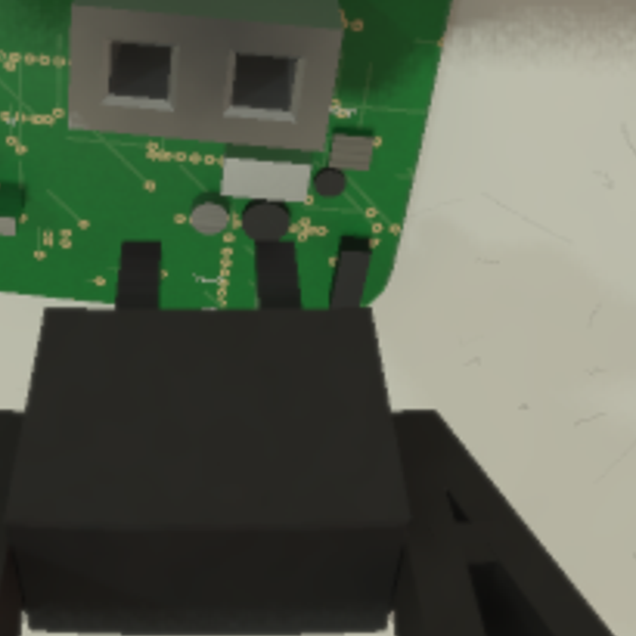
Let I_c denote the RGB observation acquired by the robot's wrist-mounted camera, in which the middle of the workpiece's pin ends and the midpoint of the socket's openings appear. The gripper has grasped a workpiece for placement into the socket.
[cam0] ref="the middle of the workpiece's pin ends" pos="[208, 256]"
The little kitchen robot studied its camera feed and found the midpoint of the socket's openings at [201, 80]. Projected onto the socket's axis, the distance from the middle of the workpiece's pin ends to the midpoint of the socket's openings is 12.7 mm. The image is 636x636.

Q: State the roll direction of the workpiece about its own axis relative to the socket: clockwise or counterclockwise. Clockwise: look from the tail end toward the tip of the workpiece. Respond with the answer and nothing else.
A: counterclockwise
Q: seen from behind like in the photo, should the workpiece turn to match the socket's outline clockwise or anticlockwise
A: clockwise
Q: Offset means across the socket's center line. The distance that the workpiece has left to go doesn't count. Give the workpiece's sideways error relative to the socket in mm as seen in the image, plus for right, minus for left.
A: +2 mm
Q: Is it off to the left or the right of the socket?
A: right
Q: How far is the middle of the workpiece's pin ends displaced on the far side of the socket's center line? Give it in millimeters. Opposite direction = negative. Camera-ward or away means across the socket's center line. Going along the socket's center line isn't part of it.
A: 11
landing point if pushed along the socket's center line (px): [212, 178]
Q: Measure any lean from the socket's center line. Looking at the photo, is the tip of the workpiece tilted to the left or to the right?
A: To the left.
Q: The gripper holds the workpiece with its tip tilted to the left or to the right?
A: The tip is tilted to the left.
